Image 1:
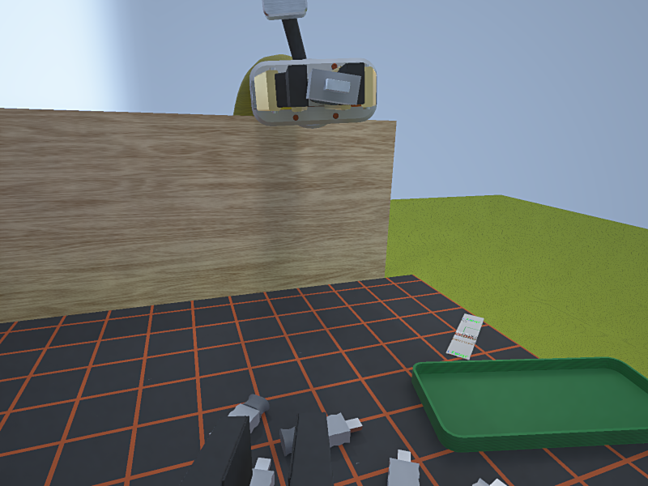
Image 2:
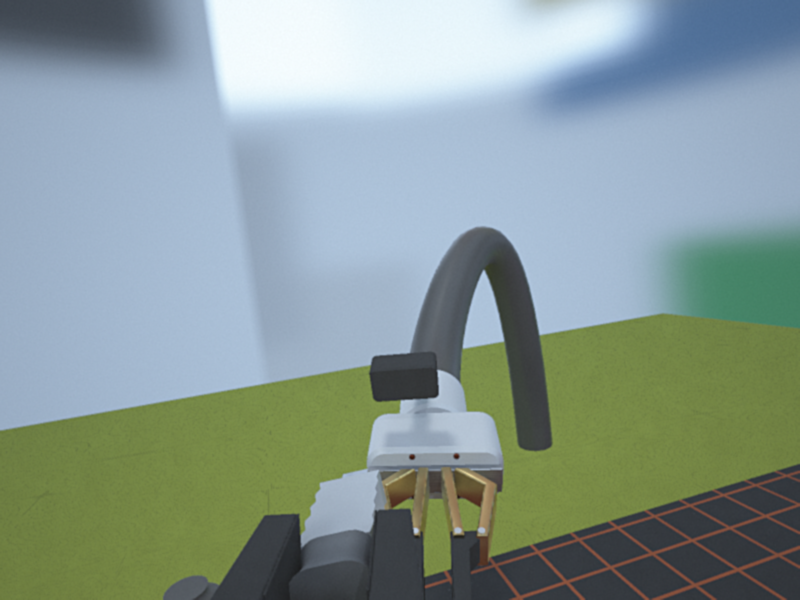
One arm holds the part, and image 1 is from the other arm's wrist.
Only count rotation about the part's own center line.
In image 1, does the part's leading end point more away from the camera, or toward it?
toward
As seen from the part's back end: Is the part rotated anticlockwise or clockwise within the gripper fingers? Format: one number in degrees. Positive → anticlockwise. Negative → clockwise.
10
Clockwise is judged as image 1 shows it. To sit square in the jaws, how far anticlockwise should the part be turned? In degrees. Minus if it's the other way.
10
